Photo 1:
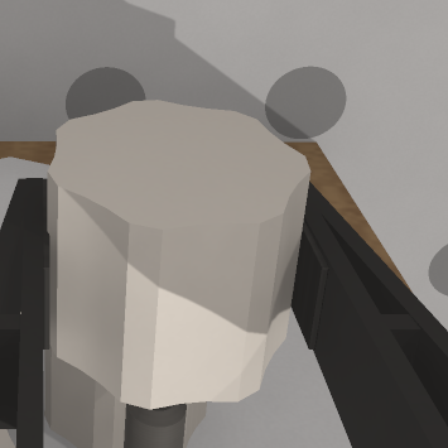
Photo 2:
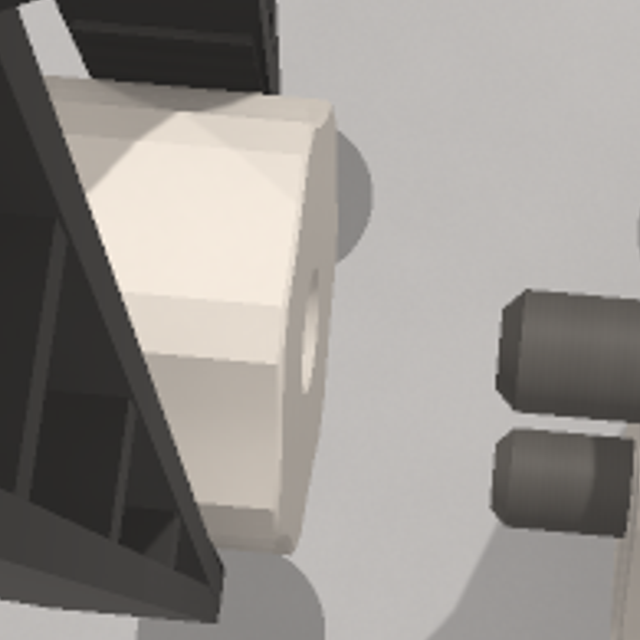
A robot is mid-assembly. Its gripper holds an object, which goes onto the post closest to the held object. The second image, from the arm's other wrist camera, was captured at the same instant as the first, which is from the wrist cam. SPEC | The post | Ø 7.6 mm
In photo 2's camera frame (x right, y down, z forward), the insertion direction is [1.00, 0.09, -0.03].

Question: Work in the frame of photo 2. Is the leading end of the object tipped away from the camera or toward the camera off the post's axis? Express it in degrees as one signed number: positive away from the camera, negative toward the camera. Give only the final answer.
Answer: 0.2
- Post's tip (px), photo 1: [156, 395]
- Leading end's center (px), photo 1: [162, 321]
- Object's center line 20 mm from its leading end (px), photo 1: [173, 179]
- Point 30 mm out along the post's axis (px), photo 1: [172, 192]
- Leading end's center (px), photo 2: [310, 331]
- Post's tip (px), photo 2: [499, 348]
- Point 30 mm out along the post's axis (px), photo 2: [19, 304]
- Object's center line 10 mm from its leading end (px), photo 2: [150, 316]
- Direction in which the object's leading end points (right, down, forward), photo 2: [1.00, 0.09, -0.02]
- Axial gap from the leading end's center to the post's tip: 11.7 mm
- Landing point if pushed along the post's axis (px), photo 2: [499, 348]
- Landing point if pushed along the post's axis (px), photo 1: [157, 395]
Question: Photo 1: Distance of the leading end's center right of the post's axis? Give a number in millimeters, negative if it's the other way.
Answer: 0.0
